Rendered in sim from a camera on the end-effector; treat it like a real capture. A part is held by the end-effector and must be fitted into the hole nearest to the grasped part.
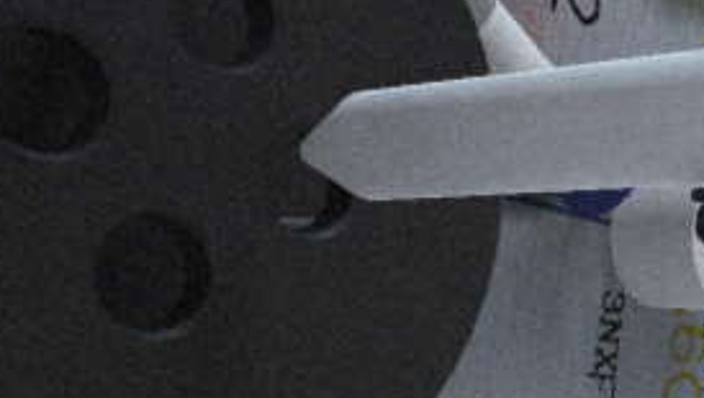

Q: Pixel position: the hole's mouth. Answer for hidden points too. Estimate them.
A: (313, 181)
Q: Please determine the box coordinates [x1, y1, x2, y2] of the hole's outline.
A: [266, 129, 357, 232]
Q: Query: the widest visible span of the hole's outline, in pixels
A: 104 px
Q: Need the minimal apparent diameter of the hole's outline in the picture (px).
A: 92 px
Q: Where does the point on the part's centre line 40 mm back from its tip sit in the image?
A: (606, 125)
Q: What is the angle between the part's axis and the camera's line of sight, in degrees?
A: 36 degrees
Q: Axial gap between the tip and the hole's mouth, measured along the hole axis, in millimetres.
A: 6.1 mm
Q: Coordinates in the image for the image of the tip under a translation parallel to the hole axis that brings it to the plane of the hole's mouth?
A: (276, 152)
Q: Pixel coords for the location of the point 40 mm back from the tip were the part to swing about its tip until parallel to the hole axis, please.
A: (599, 140)
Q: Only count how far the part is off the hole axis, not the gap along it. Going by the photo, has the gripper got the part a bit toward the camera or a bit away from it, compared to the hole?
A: A bit toward the camera, 4.2 mm.
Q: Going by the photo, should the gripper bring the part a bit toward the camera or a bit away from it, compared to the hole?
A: A bit away from the camera, 4.2 mm.
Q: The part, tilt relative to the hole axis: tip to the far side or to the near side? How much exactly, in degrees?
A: near side, 1 degree
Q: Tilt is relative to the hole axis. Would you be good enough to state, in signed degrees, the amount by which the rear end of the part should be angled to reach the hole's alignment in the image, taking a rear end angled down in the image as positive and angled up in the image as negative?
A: +2°
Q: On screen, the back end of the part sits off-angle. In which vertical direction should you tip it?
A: Down
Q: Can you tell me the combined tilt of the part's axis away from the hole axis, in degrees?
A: 2 degrees
